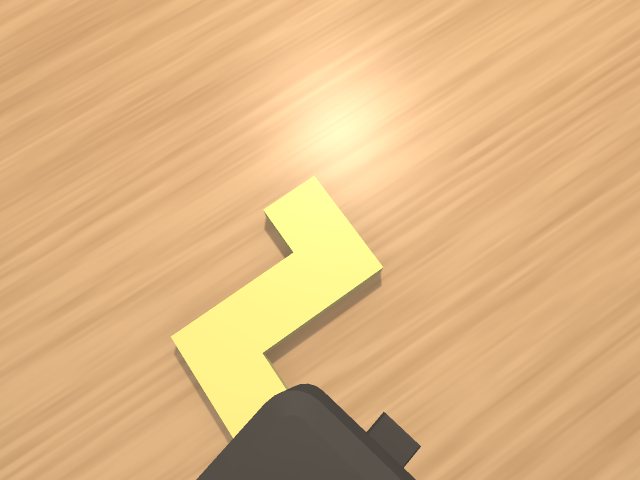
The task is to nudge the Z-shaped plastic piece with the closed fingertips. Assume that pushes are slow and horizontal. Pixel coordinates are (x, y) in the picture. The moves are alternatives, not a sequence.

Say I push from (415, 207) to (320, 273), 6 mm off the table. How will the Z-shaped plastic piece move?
It slides along with almost no turn.

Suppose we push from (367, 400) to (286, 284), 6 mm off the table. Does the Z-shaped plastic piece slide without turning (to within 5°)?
No.

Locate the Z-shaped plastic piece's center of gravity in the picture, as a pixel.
(279, 303)

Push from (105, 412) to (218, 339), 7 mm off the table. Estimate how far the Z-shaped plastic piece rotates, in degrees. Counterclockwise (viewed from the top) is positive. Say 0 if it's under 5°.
0

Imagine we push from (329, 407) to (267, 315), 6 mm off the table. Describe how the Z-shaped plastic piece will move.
It slides, and turns clockwise by about 5° (seen from above).

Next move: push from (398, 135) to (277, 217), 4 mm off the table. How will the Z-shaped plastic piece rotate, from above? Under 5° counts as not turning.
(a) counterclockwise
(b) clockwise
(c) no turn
a

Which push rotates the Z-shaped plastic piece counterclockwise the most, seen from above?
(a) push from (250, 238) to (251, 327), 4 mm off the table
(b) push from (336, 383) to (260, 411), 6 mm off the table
(a)

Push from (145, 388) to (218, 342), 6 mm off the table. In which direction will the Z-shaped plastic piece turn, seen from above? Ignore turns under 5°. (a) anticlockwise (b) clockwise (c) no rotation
c
